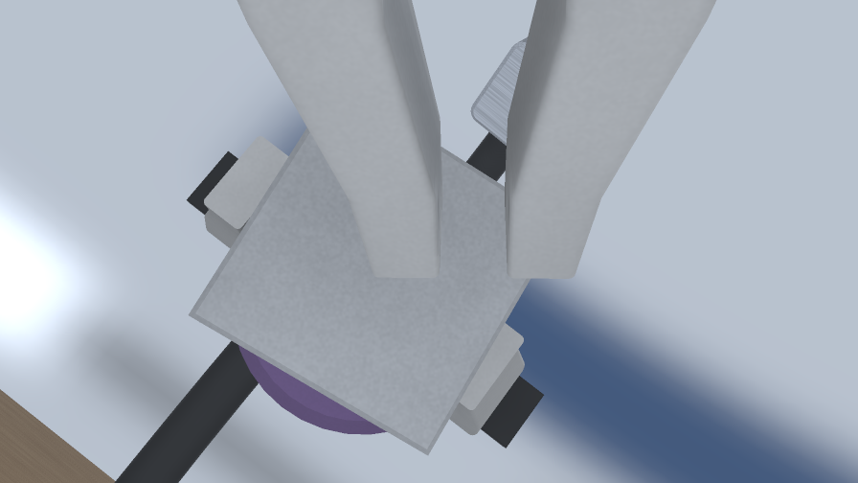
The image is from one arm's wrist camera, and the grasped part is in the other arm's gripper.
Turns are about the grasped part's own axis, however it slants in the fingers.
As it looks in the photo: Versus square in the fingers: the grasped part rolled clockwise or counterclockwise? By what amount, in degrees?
counterclockwise, 7 degrees
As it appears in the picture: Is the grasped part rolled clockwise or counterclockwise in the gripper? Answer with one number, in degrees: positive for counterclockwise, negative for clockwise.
7
